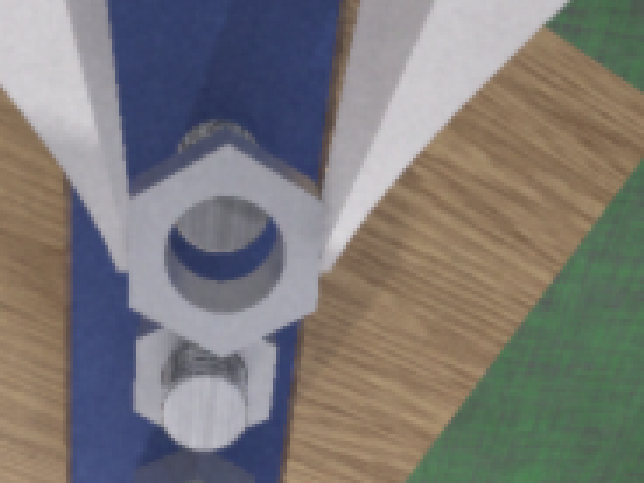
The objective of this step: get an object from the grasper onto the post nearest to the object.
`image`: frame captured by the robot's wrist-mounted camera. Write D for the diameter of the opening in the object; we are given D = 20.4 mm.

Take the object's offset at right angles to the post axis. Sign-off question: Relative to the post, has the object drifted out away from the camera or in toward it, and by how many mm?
Out away from the camera, 2 mm
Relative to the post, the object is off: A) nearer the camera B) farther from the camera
B
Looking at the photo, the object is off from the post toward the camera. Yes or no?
No
